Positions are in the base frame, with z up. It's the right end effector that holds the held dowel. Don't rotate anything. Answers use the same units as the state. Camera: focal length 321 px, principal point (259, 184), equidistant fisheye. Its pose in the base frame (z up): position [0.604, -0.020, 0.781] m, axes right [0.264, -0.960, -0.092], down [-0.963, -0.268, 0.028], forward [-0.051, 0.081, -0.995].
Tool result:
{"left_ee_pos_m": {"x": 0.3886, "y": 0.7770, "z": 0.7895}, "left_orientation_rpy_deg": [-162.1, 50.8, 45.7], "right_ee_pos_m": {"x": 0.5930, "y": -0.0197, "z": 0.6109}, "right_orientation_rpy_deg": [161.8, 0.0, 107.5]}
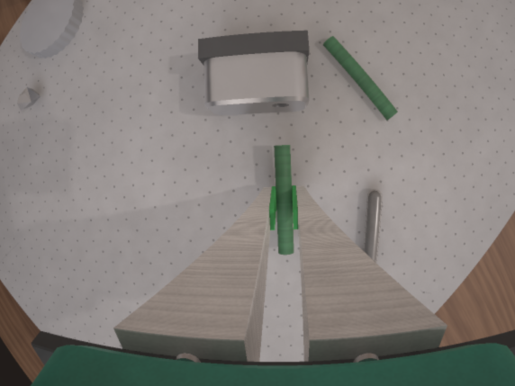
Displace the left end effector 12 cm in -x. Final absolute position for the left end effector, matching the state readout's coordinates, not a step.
{"x": 0.2686, "y": 0.7770, "z": 0.7895}
